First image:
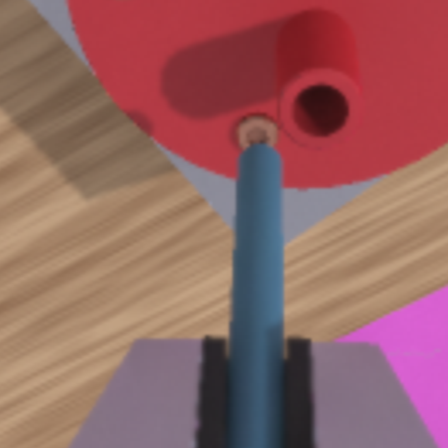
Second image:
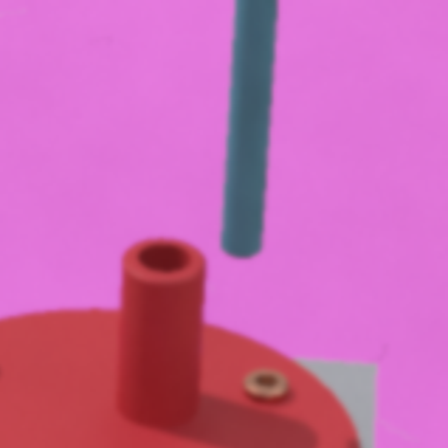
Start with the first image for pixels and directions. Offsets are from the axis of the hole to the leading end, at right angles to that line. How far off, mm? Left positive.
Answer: 7.2 mm
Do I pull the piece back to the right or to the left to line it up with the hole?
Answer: right
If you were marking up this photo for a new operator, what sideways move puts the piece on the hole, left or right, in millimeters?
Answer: Right, 7.2 mm
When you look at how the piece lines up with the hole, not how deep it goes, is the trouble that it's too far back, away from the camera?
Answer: Yes
